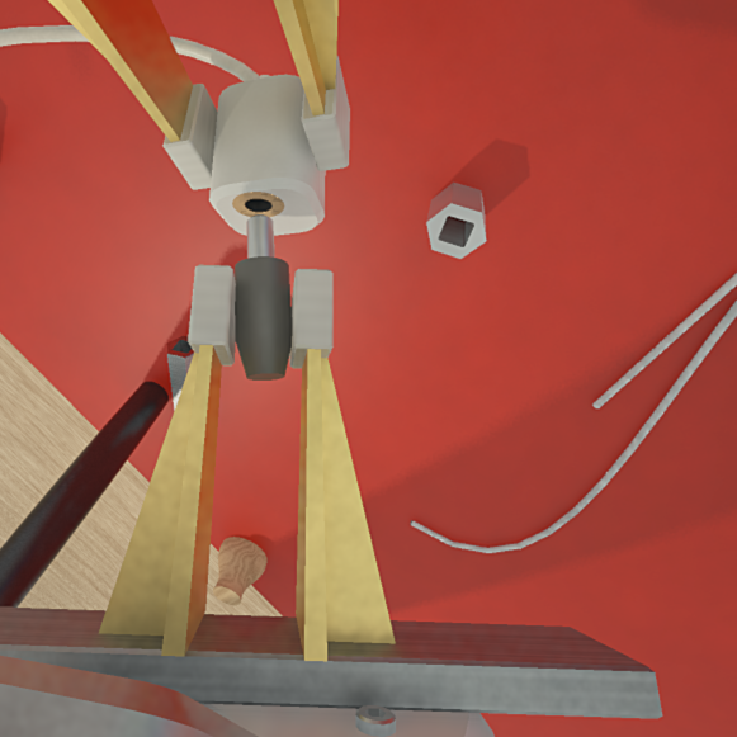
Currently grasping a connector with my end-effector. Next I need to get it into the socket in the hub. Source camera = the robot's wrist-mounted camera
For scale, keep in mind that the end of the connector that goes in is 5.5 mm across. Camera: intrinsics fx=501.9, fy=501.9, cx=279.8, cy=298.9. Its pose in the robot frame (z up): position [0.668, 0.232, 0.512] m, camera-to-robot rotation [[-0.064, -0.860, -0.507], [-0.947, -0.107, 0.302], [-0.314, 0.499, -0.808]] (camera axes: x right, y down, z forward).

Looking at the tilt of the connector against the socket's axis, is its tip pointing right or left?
Left
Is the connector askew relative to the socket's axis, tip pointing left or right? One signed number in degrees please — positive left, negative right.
5
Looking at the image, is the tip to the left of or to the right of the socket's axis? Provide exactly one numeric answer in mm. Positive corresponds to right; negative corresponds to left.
0
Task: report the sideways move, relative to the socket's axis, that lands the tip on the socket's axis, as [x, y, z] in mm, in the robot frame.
[-1.4, 1.0, -1.0]
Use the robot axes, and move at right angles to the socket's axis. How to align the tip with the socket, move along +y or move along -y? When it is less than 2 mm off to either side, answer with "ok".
ok
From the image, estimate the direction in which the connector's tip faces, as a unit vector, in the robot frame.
[0.64, 0.25, -0.72]
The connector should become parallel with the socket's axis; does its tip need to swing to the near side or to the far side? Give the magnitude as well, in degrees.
Near side, 1°
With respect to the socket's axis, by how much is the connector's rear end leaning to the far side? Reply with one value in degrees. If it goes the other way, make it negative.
-1
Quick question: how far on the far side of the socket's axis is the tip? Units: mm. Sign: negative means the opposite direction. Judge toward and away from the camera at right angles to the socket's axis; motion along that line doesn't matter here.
-2
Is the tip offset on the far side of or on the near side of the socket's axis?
Near side
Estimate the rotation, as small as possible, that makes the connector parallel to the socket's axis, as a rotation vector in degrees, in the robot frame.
[-4, 1, -3]
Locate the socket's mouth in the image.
(258, 205)
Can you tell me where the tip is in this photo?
(259, 218)
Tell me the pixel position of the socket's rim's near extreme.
(258, 198)
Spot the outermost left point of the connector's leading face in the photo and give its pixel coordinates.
(250, 219)
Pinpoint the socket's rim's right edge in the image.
(272, 206)
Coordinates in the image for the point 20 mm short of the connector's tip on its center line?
(263, 310)
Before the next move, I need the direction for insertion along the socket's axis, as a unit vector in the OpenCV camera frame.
[0.03, -0.94, 0.33]
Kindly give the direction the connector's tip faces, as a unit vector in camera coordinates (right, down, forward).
[-0.05, -0.94, 0.33]
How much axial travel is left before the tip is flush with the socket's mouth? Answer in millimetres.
4 mm
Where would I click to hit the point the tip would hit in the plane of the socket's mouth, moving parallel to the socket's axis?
(260, 200)
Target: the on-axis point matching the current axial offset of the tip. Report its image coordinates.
(257, 223)
